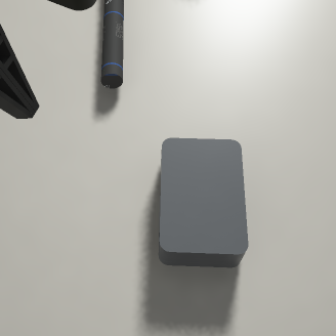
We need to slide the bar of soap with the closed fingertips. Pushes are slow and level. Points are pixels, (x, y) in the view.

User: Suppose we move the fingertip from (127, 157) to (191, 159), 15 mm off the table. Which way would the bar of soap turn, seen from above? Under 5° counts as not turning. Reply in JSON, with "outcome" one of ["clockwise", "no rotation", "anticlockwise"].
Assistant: {"outcome": "clockwise"}
